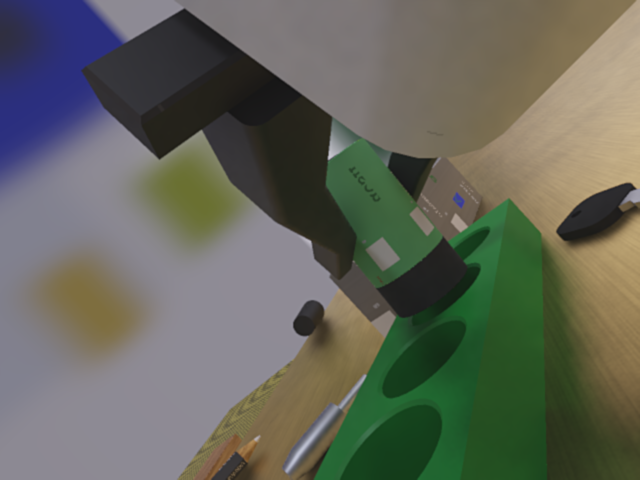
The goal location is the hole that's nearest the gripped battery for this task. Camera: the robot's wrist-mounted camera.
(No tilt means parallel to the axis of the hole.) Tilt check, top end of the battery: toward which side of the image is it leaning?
Right
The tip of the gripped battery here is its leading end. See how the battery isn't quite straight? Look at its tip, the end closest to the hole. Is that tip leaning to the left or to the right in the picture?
Left
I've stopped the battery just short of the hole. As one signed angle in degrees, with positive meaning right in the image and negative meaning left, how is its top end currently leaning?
3°
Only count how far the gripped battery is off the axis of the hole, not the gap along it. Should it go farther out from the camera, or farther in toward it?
Farther out from the camera, 4 mm.
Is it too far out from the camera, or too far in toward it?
Too far in toward the camera, 4 mm.
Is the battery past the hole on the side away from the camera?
No
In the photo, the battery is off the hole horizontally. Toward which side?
The left side
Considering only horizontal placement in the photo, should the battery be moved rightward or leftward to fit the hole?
It should be moved rightward.
